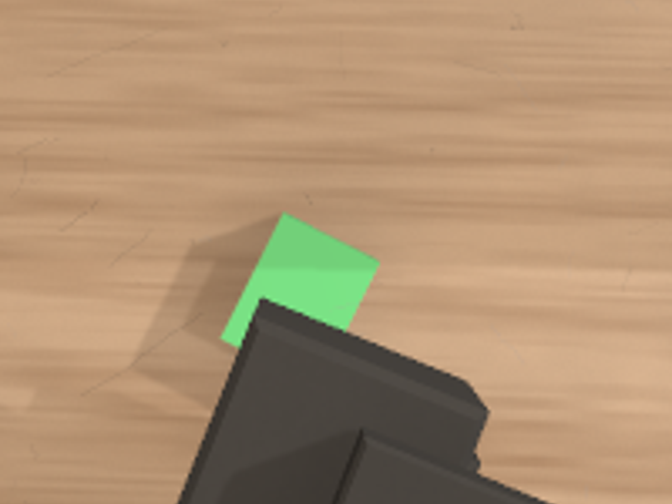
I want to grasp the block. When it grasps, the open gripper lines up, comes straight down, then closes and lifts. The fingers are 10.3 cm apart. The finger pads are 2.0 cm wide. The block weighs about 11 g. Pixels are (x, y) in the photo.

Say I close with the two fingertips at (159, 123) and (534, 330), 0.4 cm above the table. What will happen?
It's held firmly, and lifts cleanly.
